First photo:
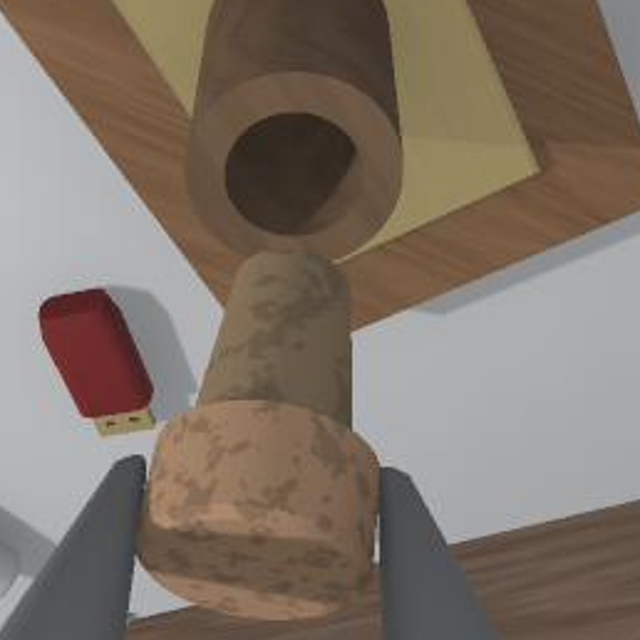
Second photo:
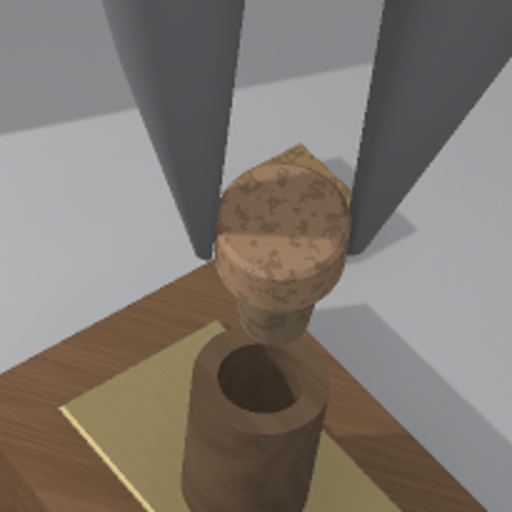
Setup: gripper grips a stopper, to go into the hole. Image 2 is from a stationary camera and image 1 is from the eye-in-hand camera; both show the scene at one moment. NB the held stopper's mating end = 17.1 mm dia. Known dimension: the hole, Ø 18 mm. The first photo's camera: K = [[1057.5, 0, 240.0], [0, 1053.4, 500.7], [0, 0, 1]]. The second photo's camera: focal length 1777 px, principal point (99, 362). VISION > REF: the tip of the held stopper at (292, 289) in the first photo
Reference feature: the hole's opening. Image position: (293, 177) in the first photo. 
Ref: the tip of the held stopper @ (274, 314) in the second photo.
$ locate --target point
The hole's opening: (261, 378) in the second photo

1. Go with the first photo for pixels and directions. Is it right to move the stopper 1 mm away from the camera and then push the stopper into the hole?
No. That move goes the wrong way. Swing the stopper's rear end 5° right and 12° toward the camera, pivoting on its tip. Move the stopper 1 mm toward the camera. Then guide it straight in.
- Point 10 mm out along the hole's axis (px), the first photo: (292, 220)
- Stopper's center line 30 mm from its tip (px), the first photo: (260, 511)
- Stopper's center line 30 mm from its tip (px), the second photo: (281, 238)
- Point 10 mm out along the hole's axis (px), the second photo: (266, 347)
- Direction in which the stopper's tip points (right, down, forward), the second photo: [0.05, 0.43, 0.90]
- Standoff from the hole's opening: 22 mm
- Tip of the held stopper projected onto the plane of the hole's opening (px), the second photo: (263, 383)
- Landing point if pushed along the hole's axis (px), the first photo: (295, 187)

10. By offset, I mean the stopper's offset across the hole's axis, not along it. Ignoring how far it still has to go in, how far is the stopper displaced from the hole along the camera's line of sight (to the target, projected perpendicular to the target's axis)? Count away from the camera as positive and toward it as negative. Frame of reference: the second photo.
-1 mm

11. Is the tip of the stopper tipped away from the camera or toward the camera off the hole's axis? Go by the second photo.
Away

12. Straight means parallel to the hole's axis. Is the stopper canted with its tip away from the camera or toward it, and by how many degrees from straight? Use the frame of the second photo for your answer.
Tip away from the camera, 13°
